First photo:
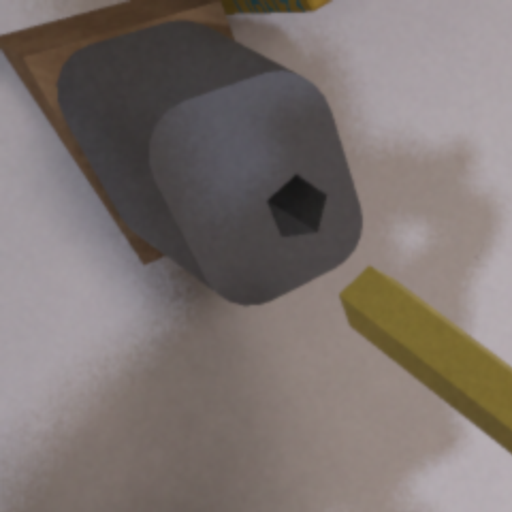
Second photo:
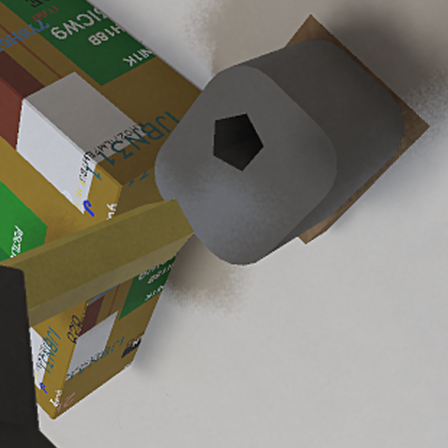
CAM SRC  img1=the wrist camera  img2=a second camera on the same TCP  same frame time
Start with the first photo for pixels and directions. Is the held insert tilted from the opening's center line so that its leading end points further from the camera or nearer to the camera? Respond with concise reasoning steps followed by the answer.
If it were straight, the held insert would be seen about 43° from end-on
It's seen about 48° from end-on
Its tail end leans 48 - 43 = 5° further from the camera, so its leading end points nearer to the camera
Answer: nearer
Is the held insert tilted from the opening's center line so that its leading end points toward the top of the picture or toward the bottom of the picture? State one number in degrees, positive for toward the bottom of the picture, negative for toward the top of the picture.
-4
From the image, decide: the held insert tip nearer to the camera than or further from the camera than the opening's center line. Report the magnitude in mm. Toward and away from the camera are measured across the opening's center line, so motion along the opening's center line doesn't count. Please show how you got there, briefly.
The first photo: leading end at (367, 296), opening at (298, 208)
The second photo: leading end at (165, 227), opening at (235, 141)
Let g be the gap along the axis, d the offset away from the first photo's camera, and s the offset downward in the first photo
s ≈ 7.4 mm
In the first photo it looks 16.8 mm out along the axis: 0.6 g + 0.8 d - 0.02 s = 16.8
In the second photo it looks 19.1 mm out along the axis: 0.56 g - 0.43 d - 0.71 s = 19.1
Solving: g = 37.9 mm, d = -7.3 mm
Answer: 7.3 mm nearer
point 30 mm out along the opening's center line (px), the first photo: (387, 264)
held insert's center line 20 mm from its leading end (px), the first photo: (439, 352)
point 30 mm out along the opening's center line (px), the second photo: (160, 176)
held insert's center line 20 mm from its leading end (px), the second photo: (110, 251)
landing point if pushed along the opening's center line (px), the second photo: (261, 177)
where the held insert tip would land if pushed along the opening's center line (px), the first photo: (252, 220)
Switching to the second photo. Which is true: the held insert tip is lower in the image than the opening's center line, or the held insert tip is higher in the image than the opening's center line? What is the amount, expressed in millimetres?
10.2 mm lower
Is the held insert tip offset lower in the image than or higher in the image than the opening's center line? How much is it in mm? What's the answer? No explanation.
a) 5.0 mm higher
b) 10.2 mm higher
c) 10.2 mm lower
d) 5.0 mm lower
c
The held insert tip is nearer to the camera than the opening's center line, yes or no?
yes
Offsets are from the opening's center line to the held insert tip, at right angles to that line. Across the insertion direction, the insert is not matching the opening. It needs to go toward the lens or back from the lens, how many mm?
Back from the lens, 2.1 mm.
